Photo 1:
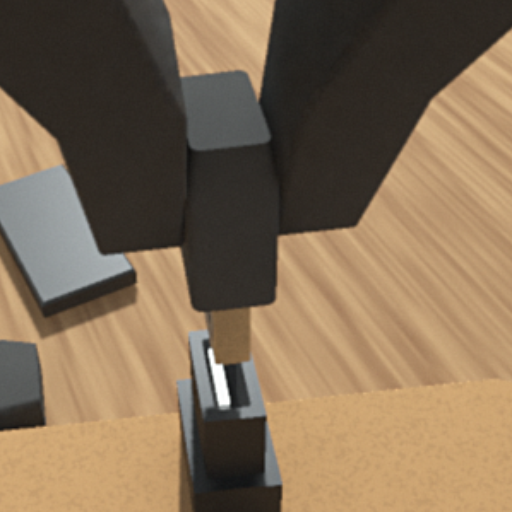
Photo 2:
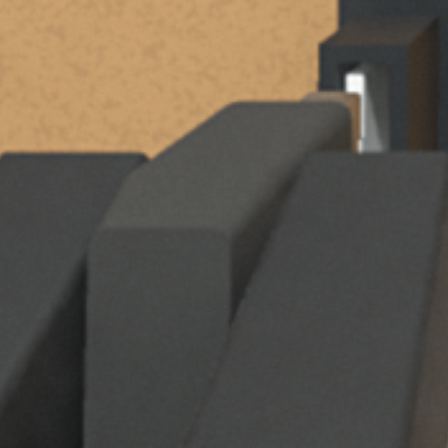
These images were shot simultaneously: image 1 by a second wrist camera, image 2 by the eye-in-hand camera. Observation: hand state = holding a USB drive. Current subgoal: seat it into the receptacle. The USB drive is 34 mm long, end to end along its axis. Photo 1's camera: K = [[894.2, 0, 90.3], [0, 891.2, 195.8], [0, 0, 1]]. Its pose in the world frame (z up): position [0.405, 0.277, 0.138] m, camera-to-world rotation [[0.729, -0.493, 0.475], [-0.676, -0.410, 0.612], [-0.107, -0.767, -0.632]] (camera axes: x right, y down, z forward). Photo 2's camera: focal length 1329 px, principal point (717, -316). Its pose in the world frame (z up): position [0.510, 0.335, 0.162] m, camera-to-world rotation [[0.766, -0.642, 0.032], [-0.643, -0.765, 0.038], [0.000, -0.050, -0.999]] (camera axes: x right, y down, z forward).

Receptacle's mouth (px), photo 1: (225, 371)
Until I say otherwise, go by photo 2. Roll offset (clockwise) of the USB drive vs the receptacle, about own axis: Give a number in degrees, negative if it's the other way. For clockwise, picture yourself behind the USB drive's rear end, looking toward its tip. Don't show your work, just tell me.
0
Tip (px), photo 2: (333, 165)
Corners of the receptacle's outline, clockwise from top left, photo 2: (336, 62), (390, 62), (388, 203), (334, 203)
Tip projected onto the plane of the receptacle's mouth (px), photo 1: (225, 372)
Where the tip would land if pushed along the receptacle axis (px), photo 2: (362, 134)
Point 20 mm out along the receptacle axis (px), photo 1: (223, 265)
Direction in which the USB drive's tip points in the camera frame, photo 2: [0.00, 0.05, 1.00]
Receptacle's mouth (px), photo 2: (362, 132)
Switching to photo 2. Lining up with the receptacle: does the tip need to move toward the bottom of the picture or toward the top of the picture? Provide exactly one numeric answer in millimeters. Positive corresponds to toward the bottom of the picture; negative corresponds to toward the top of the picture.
0
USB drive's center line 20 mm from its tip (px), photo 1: (222, 211)
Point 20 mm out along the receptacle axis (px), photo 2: (289, 210)
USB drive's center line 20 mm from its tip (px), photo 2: (247, 257)
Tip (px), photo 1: (224, 328)
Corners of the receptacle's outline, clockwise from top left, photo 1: (201, 339), (235, 335), (251, 406), (214, 410)
